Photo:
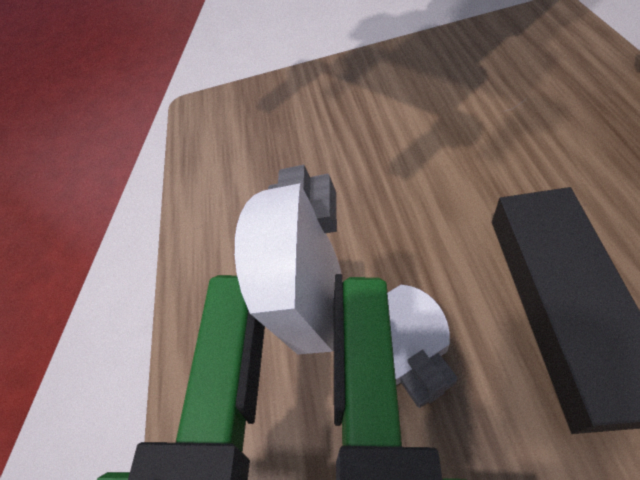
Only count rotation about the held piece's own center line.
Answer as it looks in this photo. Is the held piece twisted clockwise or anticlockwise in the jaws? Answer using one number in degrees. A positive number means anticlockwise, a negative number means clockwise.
17
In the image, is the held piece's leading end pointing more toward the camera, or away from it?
Away
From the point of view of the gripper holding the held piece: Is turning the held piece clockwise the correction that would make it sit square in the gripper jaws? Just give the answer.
Yes
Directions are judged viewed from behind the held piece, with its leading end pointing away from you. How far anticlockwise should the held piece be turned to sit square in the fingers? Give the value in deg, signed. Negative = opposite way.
-17
